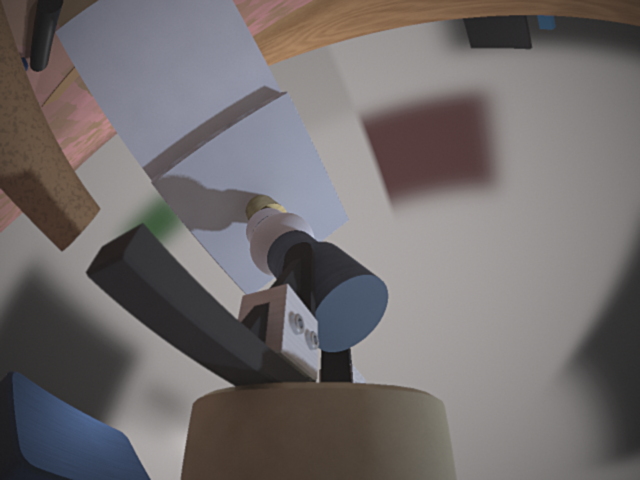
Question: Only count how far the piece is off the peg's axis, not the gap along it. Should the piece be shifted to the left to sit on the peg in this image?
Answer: No
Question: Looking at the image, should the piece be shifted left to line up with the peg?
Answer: No
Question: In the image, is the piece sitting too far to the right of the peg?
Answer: No
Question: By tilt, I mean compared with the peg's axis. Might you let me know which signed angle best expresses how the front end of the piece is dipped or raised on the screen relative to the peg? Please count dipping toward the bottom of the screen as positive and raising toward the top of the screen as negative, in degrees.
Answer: +2°
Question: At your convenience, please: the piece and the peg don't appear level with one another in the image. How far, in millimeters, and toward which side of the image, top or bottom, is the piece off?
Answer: Toward the bottom, 3 mm
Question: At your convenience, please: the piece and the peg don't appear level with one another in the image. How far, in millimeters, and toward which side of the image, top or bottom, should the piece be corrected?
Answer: Toward the top, 3 mm
